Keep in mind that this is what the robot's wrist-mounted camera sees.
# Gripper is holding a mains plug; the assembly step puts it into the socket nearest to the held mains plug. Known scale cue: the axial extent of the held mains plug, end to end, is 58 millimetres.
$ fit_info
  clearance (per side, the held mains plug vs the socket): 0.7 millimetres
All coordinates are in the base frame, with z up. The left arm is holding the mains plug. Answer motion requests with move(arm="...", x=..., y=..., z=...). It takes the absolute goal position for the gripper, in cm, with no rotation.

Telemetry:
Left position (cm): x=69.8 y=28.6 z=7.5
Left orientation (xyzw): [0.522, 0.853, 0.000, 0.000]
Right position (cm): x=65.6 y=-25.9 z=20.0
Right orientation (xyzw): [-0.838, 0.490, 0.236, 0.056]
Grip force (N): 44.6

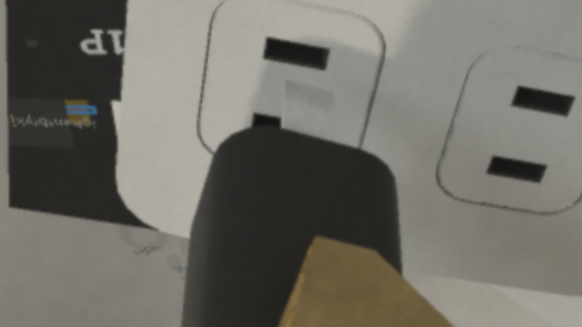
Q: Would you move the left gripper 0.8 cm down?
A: move(arm="left", x=69.8, y=28.6, z=6.7)
